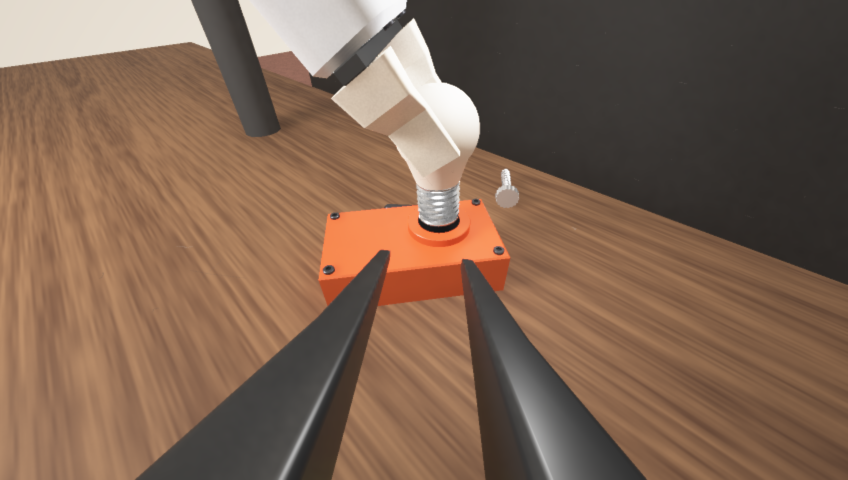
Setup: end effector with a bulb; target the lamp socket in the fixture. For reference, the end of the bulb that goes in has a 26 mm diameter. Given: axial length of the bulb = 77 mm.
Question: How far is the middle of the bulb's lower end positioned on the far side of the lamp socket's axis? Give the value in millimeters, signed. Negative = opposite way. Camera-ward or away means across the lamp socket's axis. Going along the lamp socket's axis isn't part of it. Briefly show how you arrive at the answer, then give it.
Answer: Bottom at [438, 215], lamp socket at [438, 219]
Gap along the axis ≈ 3.7 mm
Pushed straight in, it lands at [438, 219]
Its miss has a component of 0.1 px closer to the camera
Scale that way ≈ 0.95 px/mm
Offset = 0.1 / 0.95 = 0.1 mm
Answer: -0.1
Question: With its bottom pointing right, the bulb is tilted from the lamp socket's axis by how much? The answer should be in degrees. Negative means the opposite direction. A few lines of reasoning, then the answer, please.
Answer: Bottom at [438, 215]
50 mm back along its center line: [436, 138]
If it were straight, that would be at [440, 139]
The difference has a component of 3.6 px left
At about 1.88 px/mm, that's 3.6 / 1.88 = 1.9 mm
Its top leans asin(1.9 / 50) = 2° that way, so its bottom points right
Answer: 2
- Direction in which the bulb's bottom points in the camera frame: [0.06, 0.77, 0.64]
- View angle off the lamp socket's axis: 53°
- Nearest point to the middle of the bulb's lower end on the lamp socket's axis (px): [438, 215]
